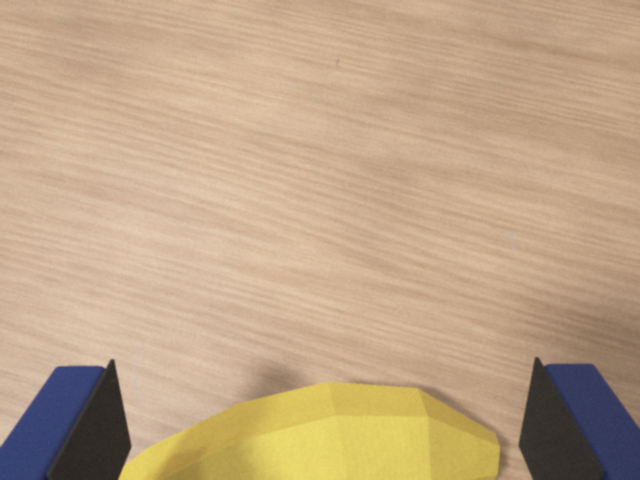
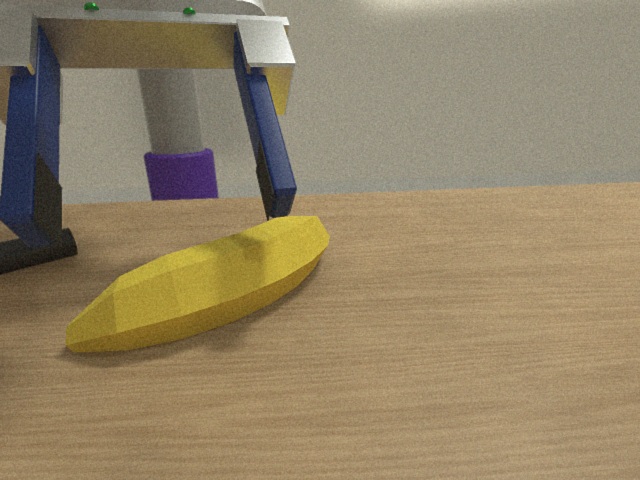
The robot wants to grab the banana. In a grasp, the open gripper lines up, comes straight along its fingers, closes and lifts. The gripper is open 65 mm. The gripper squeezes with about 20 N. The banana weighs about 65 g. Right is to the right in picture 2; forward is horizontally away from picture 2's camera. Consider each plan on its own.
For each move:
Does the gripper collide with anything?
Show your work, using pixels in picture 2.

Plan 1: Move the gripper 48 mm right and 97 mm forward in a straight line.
Path of the gripper's tip: (168, 220) to (320, 166)
Height above the table: 45 mm to 45 mm
Nothing is in the way.
Answer: No.

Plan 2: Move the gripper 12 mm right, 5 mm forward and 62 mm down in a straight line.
Path of the gripper's tip: (168, 220) to (231, 368)
Height above the table: 45 mm to -18 mm
After 21 mm, a finger hits the banana at (274, 236).
Answer: Yes.

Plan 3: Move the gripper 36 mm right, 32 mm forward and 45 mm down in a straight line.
Path of the gripper's tip: (168, 220) to (294, 294)
Height above the table: 45 mm to 0 mm
After 22 mm, a finger hits the banana at (127, 275).
Answer: Yes.

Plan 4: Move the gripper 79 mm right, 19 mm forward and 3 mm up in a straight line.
Path of the gripper's tip: (168, 220) to (406, 190)
Height above the table: 45 mm to 48 mm
Nothing is in the way.
Answer: No.

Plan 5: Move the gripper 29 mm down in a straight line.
Path of the gripper's tip: (168, 220) to (183, 301)
Height above the table: 45 mm to 15 mm
After 18 mm, a finger hits the banana at (265, 240).
Answer: Yes.
